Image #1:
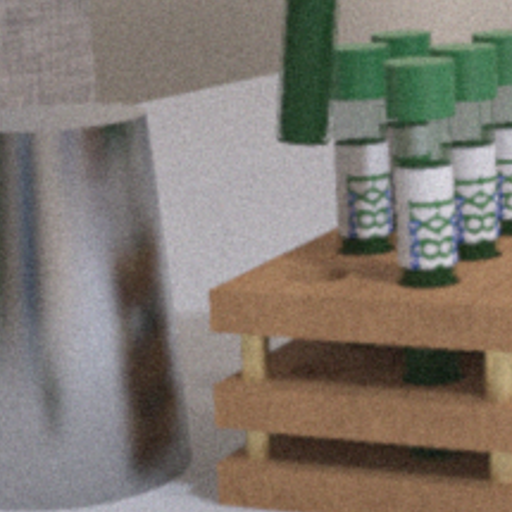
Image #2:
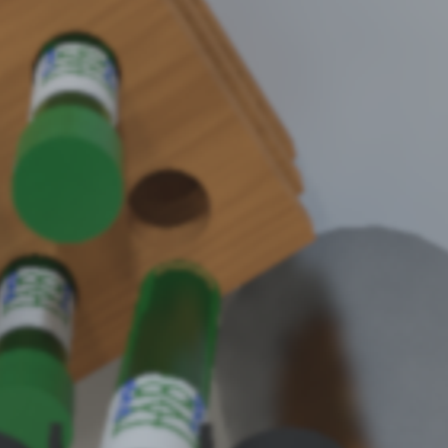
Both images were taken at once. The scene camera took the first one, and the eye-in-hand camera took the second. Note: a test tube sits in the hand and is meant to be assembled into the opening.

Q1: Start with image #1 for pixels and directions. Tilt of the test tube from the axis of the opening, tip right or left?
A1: left
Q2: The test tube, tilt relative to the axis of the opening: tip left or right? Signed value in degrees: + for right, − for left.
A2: -6
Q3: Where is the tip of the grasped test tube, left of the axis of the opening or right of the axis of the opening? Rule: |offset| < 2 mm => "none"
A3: none
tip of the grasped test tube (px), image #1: [302, 141]
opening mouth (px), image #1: [317, 275]
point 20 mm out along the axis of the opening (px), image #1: [312, 159]
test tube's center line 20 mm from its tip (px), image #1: [310, 25]
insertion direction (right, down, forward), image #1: [0.05, 1.00, 0.05]
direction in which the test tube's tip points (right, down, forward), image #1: [-0.06, 1.00, 0.04]
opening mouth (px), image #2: [168, 210]
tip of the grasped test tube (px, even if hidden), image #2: [180, 296]
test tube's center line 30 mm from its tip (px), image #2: [160, 408]
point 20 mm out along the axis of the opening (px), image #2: [171, 275]
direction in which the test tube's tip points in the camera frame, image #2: [0.09, -0.52, 0.85]
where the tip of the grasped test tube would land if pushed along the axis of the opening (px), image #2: [175, 218]
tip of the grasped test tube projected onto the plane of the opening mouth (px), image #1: [309, 275]
